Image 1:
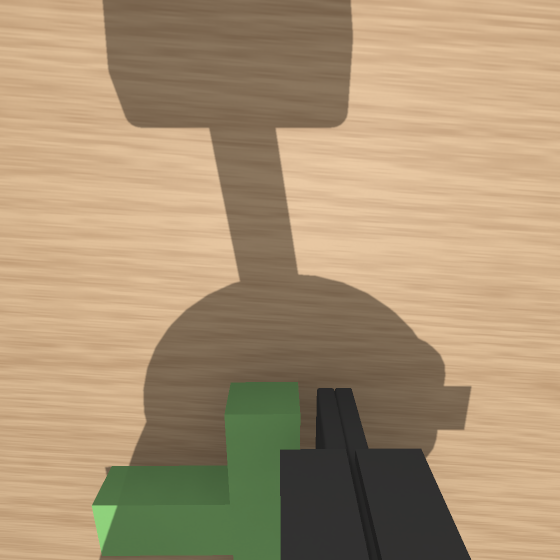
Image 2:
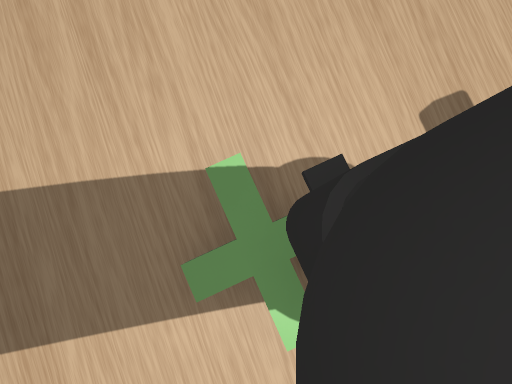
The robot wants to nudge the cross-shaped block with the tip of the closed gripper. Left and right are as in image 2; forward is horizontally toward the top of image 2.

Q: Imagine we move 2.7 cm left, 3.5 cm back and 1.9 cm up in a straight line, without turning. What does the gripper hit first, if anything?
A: The cross-shaped block
